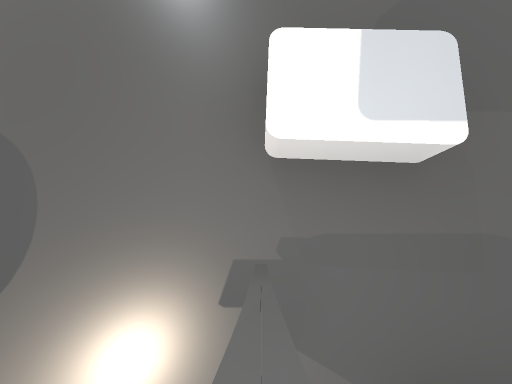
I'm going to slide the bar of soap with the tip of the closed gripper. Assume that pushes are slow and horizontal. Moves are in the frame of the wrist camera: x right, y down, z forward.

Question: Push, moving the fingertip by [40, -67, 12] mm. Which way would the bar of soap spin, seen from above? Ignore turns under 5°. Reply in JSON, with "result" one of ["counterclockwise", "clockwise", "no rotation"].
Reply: {"result": "no rotation"}

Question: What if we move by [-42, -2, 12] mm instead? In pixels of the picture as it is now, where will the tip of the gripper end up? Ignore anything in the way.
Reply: [168, 255]
